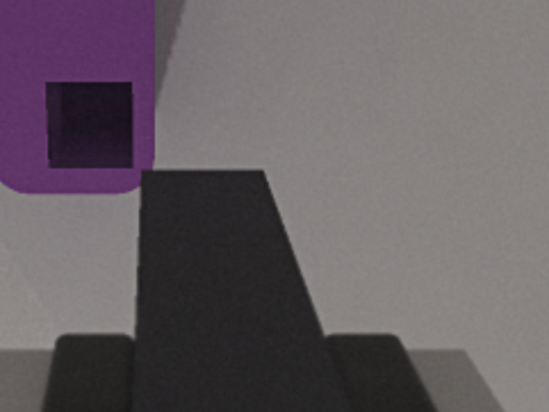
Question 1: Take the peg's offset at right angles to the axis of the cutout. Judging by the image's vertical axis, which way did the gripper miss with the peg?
Up
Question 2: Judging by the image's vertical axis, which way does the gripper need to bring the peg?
Down
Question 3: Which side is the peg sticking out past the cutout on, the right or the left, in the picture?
right
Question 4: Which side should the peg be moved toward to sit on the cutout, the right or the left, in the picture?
left
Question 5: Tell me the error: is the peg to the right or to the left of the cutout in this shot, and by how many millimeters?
To the right, 24 millimeters
